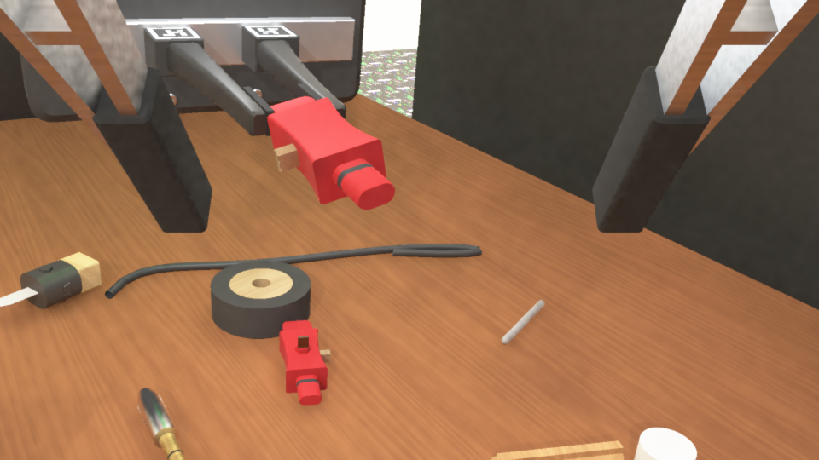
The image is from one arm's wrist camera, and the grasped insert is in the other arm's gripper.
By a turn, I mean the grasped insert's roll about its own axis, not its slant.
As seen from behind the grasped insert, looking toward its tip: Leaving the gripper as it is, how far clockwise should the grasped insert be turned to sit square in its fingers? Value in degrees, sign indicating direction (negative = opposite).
-13
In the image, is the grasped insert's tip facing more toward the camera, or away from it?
Toward
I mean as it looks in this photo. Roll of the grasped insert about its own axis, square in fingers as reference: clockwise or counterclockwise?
Counterclockwise
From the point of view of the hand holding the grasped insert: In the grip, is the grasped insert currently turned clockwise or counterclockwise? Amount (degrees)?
Clockwise, 13°
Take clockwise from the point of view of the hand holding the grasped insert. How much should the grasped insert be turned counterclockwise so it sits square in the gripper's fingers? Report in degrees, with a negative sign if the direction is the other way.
13
